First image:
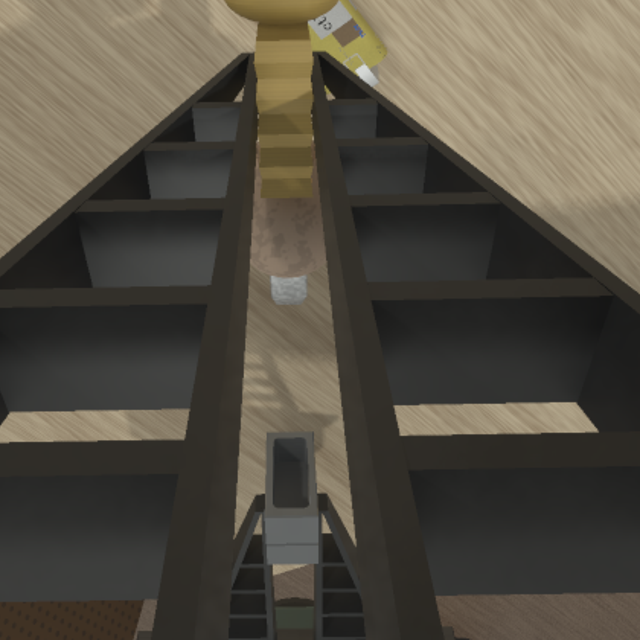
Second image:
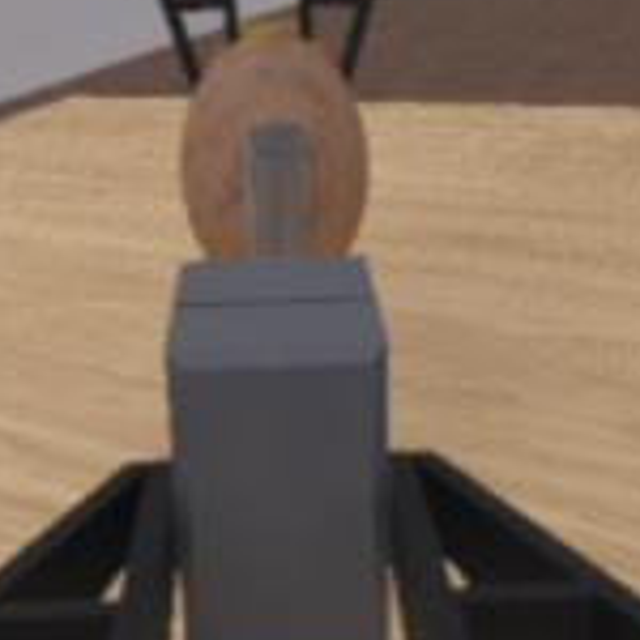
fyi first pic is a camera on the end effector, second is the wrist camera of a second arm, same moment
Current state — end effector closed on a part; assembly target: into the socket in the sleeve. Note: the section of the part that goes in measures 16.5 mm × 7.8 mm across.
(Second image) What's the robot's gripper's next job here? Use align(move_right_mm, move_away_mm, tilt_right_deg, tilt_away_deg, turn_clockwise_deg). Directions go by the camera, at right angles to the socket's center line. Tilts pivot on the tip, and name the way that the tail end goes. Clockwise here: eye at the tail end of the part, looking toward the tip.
align(-0.7, 0.4, 0, 1, 0)
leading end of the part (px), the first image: (288,284)
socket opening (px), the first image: (290,470)
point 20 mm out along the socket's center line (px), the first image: (289,424)
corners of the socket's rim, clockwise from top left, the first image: (273,438), (306,437), (310,507), (272,508)
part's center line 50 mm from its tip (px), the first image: (284,86)
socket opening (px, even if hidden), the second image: (278,396)
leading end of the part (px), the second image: (276,208)
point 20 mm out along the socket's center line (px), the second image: (275,326)
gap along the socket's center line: 69.9 mm
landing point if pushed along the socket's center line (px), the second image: (286,392)
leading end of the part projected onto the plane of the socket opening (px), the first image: (293,472)
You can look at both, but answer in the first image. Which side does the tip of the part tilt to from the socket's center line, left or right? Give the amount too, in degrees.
0°
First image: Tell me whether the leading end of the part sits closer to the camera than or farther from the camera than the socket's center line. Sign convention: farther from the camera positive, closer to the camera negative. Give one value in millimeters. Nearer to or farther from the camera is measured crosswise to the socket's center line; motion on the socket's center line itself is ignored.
-0.4
